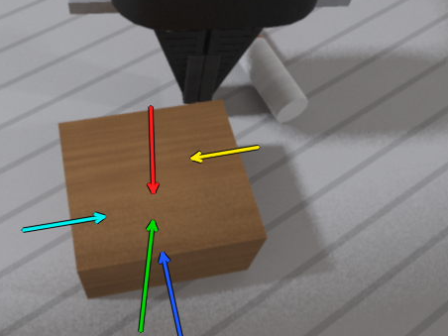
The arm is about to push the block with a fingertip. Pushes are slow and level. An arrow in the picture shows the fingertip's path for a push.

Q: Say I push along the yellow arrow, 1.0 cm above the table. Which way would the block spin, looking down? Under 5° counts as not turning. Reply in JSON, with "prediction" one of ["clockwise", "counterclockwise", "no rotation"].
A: {"prediction": "counterclockwise"}

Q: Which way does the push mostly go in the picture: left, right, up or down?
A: left

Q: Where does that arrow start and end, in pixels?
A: From (257, 147) to (192, 158)
